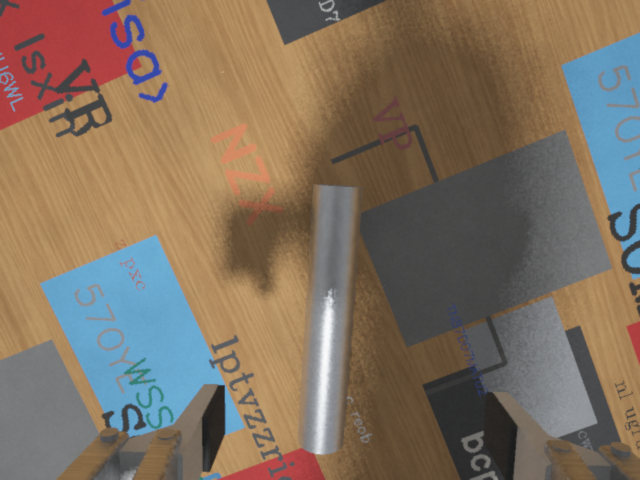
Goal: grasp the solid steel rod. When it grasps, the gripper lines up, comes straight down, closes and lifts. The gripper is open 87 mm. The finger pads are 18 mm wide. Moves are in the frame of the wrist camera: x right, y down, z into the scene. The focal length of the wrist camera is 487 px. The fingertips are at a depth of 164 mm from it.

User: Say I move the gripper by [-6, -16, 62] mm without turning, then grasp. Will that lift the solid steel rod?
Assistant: No.
